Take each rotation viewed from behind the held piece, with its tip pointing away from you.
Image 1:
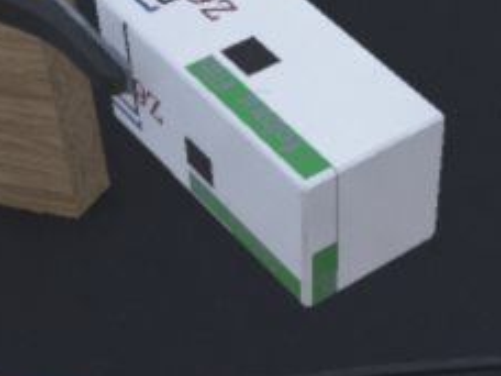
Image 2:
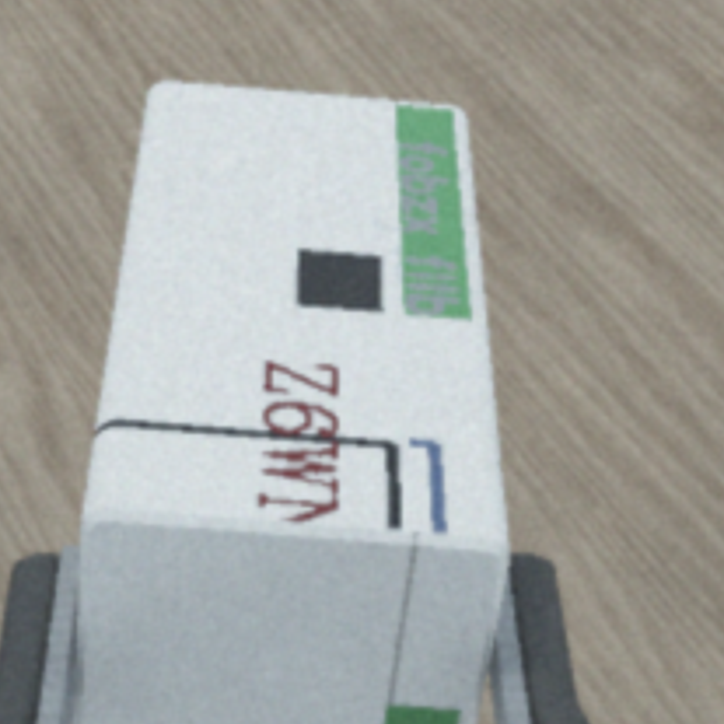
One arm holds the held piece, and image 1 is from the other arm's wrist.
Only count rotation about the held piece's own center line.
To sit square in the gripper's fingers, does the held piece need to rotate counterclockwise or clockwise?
Counterclockwise
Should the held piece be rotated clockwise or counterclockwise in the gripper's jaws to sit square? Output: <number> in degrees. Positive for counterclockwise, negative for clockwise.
5
